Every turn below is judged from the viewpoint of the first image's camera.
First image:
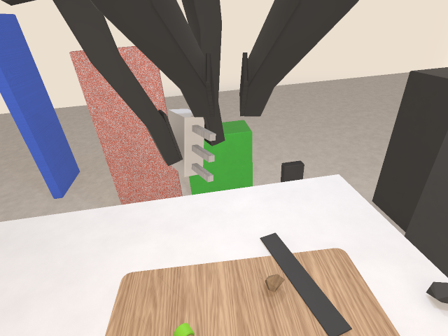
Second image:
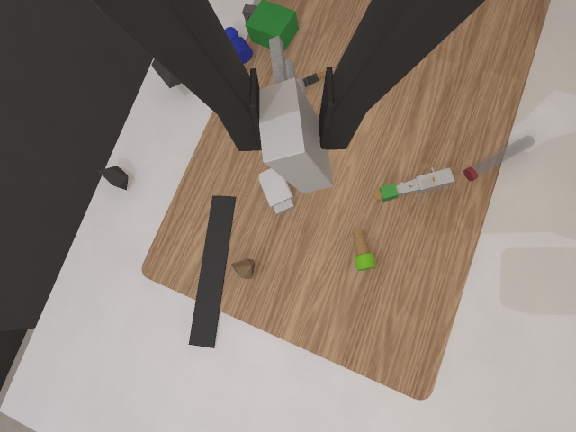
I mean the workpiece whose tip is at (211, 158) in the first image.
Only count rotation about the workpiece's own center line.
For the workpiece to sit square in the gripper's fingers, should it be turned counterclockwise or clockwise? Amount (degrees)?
Counterclockwise, 19 degrees

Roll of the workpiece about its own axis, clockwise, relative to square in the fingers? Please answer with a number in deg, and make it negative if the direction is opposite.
19
